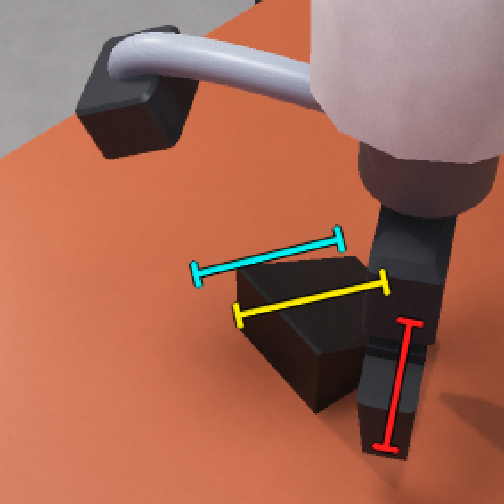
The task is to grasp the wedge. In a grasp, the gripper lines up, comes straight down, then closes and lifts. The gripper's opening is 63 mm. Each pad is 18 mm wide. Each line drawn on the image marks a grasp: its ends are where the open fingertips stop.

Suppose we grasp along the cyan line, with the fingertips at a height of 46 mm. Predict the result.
The fingers miss it, and close on air.
